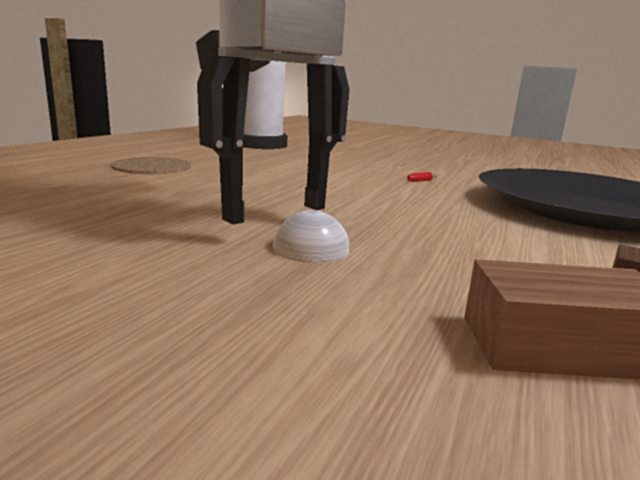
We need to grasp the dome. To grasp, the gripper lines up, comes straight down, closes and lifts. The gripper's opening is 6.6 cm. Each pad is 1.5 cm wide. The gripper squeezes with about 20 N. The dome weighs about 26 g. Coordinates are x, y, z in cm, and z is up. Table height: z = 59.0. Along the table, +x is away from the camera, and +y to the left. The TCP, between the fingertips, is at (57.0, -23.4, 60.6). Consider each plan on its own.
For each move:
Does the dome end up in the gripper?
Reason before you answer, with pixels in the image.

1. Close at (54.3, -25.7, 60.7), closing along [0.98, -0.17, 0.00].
Open fingertips: (295, 239) and (314, 213)
Their height above the table: 1.7 cm
Way in: clear.
The fingers overlap it by 1.0 cm from their tips.
They meet a corner or a slope.
That's too steep for friction to hold.
Answer: No

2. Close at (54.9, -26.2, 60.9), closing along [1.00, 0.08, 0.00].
Open fingertips: (310, 208) and (316, 235)
Their height above the table: 1.9 cm
Way in: clear.
The fingers overlap it by 0.9 cm from their tips.
They meet a corner or a slope.
That's too steep for friction to hold.
Answer: No
